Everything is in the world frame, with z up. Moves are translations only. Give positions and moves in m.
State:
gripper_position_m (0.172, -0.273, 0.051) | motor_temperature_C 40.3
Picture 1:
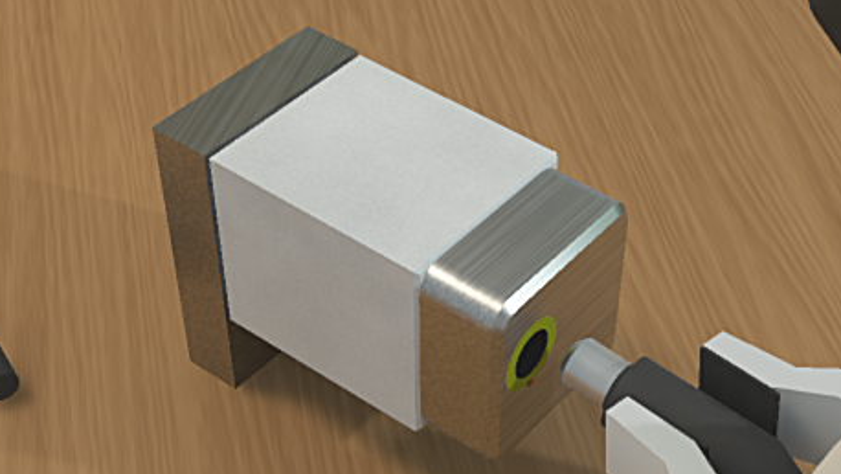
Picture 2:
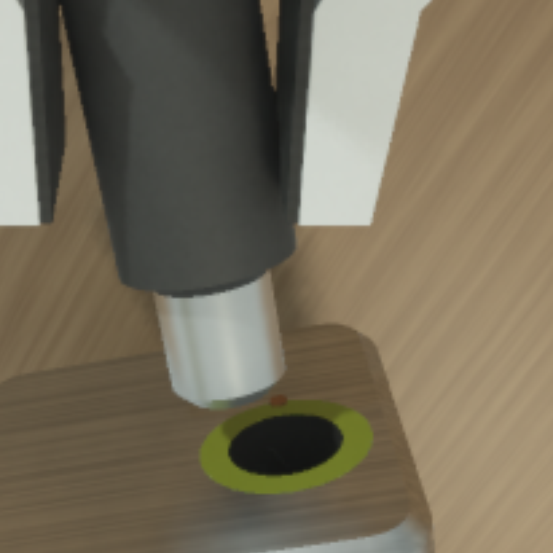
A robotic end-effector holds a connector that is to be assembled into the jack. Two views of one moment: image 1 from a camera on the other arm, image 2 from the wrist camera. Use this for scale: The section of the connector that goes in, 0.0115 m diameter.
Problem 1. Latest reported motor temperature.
40.3 C
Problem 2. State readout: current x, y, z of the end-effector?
(0.172, -0.273, 0.051)
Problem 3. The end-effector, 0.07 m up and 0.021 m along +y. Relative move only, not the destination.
(0.000, 0.021, 0.070)
